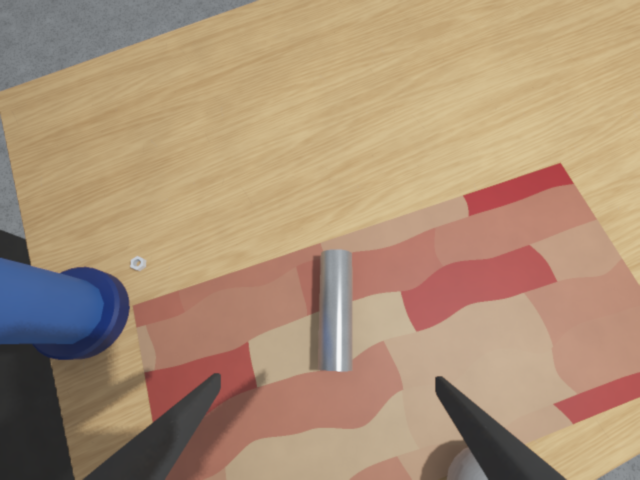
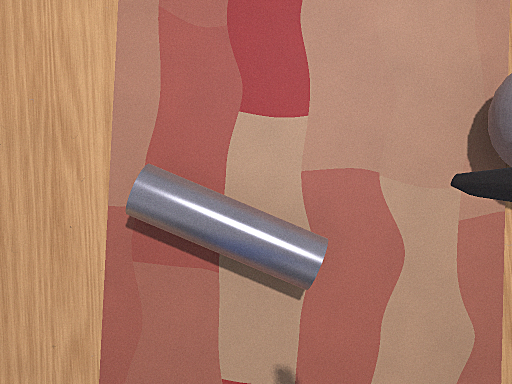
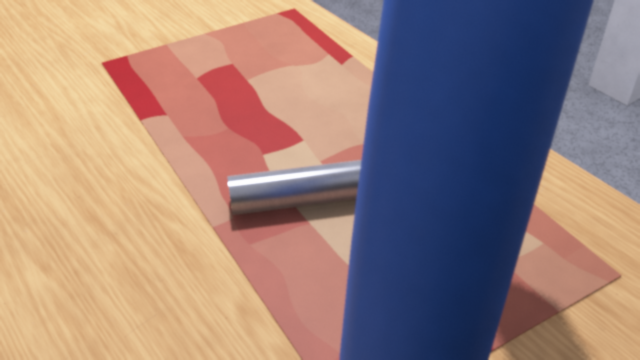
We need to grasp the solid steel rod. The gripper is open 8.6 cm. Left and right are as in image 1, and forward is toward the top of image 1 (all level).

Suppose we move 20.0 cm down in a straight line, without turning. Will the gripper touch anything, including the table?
No
